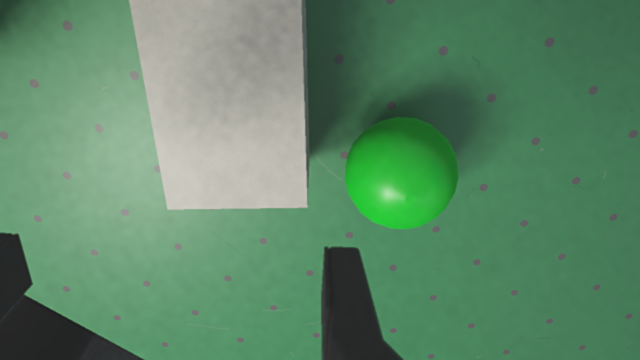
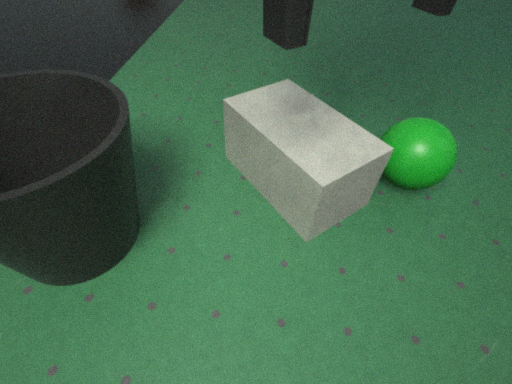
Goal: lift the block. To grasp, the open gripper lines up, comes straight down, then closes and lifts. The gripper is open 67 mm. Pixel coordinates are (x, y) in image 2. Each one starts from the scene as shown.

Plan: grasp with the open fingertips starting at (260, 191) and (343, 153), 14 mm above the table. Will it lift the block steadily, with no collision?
Yes

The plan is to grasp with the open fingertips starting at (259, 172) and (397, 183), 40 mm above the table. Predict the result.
It slips out as the fingers close.

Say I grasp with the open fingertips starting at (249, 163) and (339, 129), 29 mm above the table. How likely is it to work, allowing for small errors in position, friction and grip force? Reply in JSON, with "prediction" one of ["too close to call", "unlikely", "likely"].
{"prediction": "likely"}
